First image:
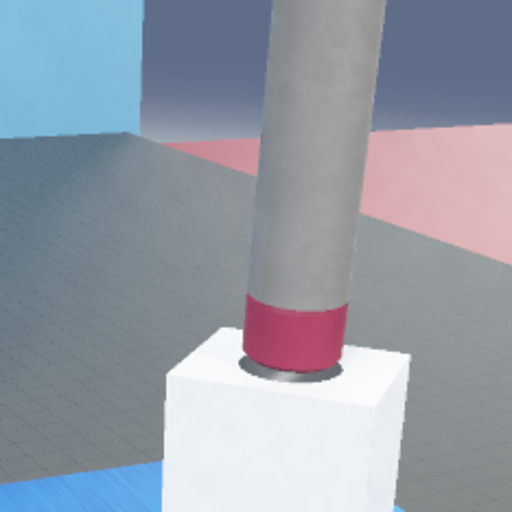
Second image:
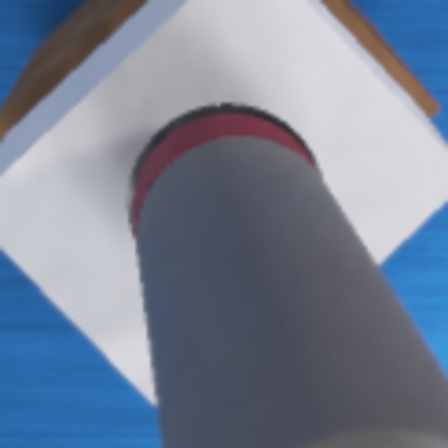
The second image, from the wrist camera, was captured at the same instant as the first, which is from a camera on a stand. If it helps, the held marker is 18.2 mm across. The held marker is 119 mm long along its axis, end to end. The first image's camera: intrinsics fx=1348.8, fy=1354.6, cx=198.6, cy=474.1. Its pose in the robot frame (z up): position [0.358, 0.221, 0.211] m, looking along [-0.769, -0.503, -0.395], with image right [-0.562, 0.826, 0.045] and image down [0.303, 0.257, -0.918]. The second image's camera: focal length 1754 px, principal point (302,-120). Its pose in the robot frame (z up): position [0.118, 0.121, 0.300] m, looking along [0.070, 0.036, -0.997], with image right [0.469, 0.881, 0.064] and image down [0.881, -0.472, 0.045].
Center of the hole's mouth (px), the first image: (290,365)
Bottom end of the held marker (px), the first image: (291,355)
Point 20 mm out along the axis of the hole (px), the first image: (298,257)
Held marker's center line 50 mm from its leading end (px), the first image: (321,72)
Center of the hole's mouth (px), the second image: (226,201)
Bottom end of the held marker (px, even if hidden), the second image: (227,206)
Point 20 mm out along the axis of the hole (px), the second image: (231,255)
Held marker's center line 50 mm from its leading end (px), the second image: (290,381)
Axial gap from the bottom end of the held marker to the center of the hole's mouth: 1.9 mm
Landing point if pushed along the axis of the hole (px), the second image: (226,201)
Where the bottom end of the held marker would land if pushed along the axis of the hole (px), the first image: (290,365)
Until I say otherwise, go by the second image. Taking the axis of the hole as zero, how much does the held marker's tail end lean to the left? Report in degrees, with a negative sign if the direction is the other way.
-4
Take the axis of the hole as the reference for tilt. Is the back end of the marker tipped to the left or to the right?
right
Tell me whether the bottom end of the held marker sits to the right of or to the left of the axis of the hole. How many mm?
0.0 mm
